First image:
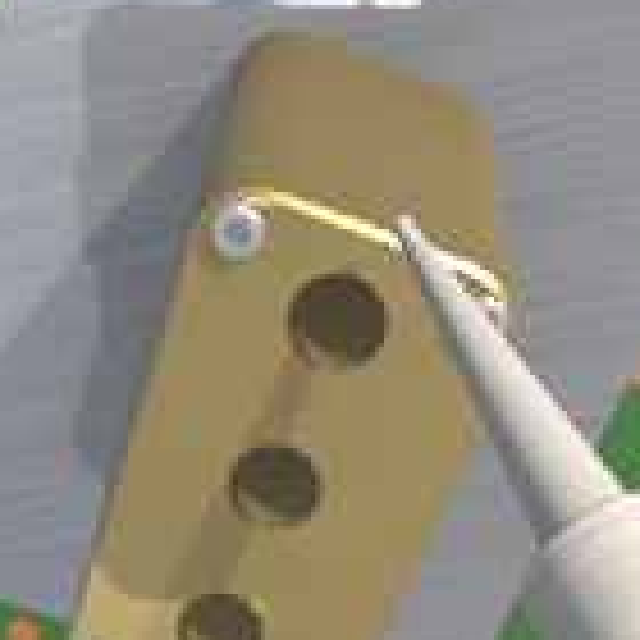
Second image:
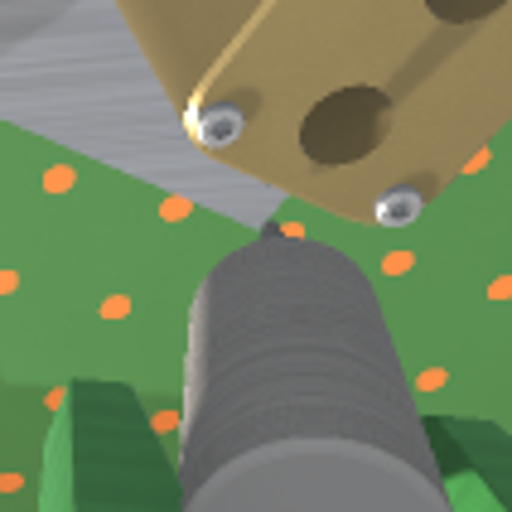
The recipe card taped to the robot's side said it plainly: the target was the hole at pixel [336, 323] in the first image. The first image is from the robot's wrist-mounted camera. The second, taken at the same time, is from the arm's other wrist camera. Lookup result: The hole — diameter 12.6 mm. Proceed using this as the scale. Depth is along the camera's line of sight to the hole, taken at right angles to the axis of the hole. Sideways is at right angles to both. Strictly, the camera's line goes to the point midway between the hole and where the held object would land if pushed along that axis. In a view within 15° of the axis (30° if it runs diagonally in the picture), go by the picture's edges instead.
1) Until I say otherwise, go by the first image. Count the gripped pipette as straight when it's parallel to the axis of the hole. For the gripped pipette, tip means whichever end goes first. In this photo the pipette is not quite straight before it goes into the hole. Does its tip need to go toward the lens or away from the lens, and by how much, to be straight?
Away from the lens, 21°

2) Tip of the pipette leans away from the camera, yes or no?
No

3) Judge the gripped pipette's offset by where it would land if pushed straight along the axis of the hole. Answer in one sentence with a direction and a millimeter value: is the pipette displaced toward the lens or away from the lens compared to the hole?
It is displaced 14 mm toward the lens.

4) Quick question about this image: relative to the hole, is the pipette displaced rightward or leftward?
It's displaced rightward.

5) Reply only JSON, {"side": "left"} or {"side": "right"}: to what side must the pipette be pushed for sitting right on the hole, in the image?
{"side": "left"}

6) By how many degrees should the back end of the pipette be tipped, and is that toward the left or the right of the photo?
23°, toward the left.
